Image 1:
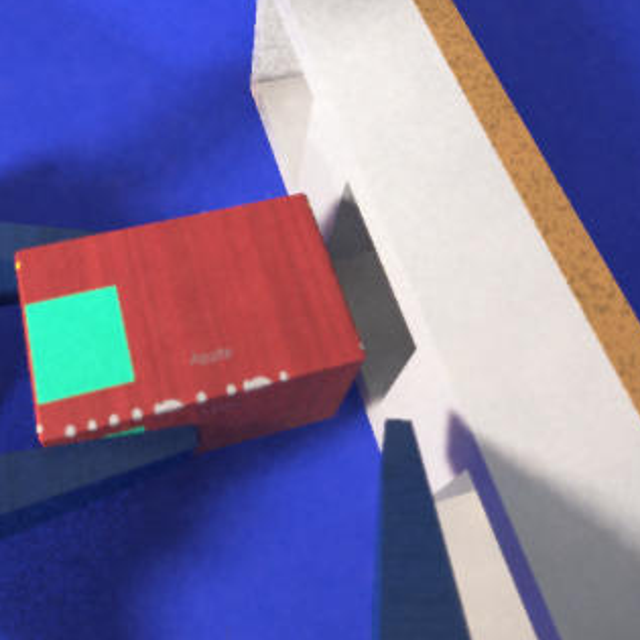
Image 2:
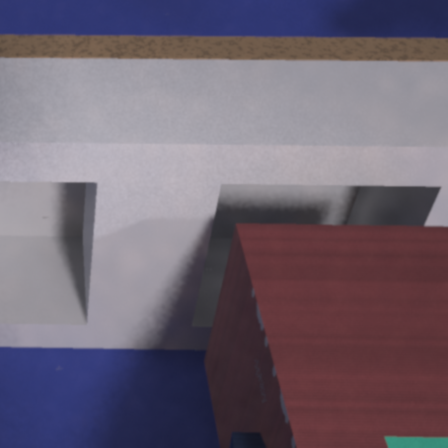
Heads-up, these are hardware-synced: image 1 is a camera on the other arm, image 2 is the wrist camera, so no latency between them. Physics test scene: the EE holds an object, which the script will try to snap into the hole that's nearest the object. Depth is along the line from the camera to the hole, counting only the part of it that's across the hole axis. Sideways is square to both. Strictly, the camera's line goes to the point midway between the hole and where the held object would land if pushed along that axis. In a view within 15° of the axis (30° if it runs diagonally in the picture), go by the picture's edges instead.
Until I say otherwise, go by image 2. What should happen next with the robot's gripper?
It's lined up and straight, so guide it straight in.
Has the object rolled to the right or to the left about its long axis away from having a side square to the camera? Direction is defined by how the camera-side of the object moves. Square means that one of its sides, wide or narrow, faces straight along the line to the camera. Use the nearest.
Right
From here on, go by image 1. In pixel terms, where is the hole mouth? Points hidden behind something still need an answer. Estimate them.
(361, 299)
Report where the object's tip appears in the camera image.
(322, 308)
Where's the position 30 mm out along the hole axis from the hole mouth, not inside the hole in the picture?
(243, 328)
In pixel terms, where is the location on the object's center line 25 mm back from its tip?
(221, 332)
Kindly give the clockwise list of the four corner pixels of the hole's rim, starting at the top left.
(346, 177), (417, 348), (375, 410), (321, 263)
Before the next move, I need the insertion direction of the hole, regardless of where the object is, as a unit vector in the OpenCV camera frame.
[0.96, -0.20, 0.20]
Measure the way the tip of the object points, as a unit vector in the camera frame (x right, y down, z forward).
[0.96, -0.20, 0.20]
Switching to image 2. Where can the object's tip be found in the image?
(318, 296)
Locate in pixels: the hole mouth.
(305, 262)
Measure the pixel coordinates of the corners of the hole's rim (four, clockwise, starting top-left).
(221, 183), (441, 186), (377, 329), (191, 326)
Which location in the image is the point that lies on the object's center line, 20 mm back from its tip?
(346, 375)
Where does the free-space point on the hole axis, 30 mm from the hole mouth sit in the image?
(345, 375)
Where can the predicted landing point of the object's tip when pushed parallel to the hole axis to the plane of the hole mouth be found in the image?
(306, 261)
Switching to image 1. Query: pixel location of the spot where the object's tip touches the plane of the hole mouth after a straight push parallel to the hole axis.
(362, 298)
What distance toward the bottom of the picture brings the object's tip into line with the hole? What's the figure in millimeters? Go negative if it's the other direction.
0
